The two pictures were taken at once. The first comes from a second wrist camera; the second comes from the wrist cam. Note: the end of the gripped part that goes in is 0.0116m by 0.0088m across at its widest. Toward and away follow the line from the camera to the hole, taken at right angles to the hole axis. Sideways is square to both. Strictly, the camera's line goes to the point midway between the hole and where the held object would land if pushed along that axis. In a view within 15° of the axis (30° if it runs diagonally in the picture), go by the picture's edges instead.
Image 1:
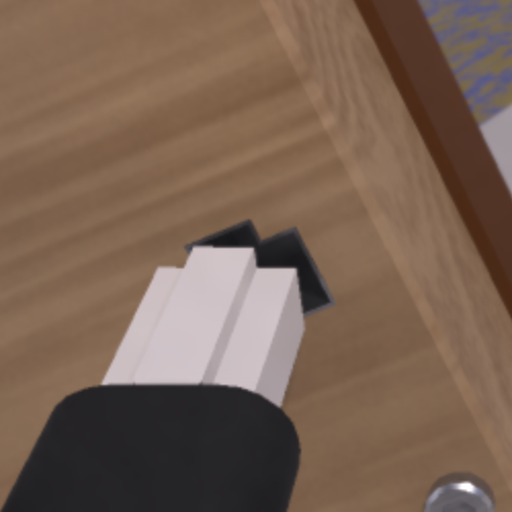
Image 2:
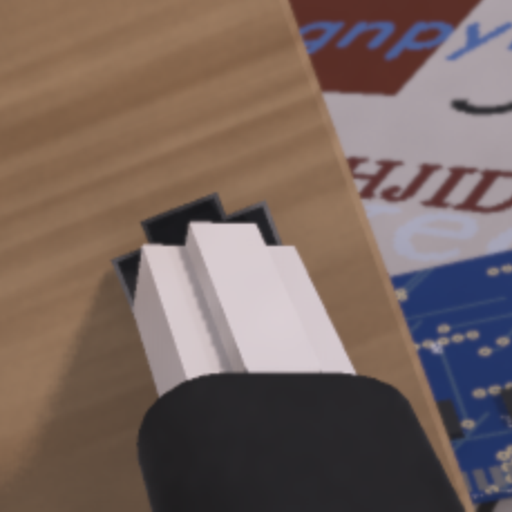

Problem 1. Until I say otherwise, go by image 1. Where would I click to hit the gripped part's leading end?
[233, 296]
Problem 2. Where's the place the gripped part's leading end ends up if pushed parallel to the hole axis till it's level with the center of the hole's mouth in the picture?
[243, 278]
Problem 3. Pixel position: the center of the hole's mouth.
[249, 292]
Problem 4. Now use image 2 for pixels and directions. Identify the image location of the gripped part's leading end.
[211, 276]
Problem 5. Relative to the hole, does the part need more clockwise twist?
No.
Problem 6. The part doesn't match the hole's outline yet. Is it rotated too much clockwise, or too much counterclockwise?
It's rotated too much clockwise.
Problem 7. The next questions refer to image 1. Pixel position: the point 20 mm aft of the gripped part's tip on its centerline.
[155, 493]
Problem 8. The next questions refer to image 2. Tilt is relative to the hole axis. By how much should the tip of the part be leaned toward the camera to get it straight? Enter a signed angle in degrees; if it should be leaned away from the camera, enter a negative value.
-11°
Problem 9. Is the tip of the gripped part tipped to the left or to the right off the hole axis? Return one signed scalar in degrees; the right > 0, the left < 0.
7
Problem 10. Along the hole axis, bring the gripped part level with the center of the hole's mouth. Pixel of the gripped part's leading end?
[199, 257]
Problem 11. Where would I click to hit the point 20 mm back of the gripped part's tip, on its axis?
[295, 492]
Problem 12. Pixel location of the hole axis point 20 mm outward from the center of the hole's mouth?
[294, 422]
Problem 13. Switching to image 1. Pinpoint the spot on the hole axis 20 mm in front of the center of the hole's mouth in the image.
[171, 429]
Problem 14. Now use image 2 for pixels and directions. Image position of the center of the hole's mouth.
[204, 272]
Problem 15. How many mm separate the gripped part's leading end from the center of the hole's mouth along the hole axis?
3.1 mm
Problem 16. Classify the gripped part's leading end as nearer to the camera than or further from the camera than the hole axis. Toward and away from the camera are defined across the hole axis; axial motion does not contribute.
Nearer
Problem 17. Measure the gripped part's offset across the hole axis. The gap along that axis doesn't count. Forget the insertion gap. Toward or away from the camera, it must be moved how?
Away from the camera
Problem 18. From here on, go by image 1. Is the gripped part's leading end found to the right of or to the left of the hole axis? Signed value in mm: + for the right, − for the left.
-1.1
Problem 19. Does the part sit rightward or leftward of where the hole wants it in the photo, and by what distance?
Leftward, 1.1 mm
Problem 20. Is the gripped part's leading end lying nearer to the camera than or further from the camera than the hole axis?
Nearer
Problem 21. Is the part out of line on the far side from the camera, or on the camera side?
On the camera side, 0.9 mm.
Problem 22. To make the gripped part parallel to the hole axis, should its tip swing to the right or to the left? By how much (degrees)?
Right, 7°
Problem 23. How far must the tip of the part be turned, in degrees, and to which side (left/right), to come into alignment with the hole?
7 degrees, right
